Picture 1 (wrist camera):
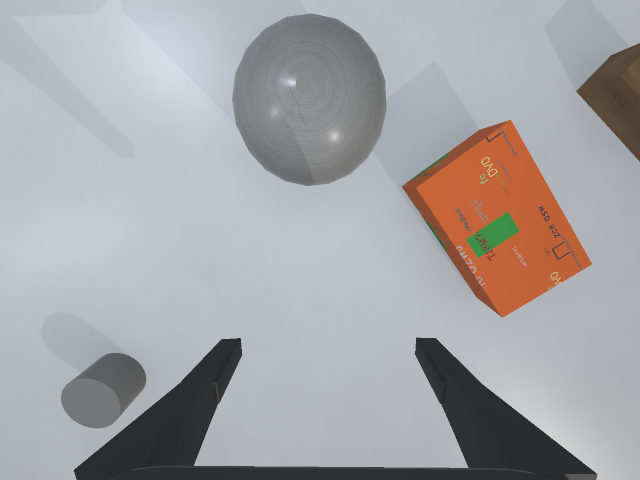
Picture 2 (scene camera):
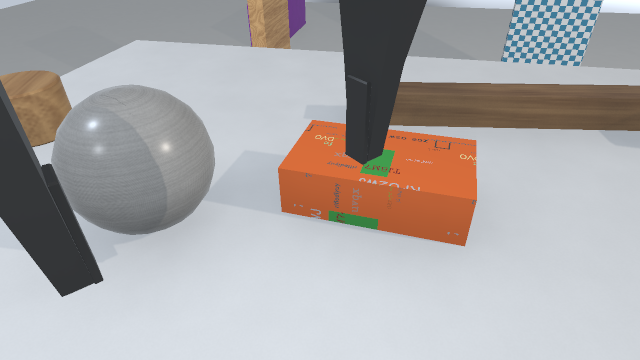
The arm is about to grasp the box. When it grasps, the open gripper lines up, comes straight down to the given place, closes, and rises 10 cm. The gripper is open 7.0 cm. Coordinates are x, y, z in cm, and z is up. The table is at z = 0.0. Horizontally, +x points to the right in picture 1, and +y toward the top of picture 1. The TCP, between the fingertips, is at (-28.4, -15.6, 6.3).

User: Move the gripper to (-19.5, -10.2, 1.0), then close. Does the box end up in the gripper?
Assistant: No.

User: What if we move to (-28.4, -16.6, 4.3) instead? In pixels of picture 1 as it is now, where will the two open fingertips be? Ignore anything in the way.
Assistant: (255, 339) and (400, 338)

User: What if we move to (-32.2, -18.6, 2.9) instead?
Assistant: (196, 355) and (322, 355)
